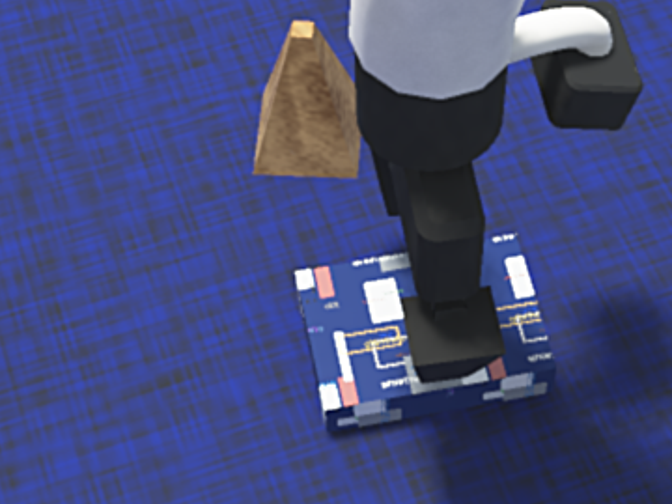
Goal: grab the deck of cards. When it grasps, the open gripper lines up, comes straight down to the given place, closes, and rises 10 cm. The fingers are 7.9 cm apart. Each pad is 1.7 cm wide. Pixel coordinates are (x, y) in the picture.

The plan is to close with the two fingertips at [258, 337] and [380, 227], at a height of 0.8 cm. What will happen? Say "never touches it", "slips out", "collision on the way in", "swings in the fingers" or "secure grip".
slips out
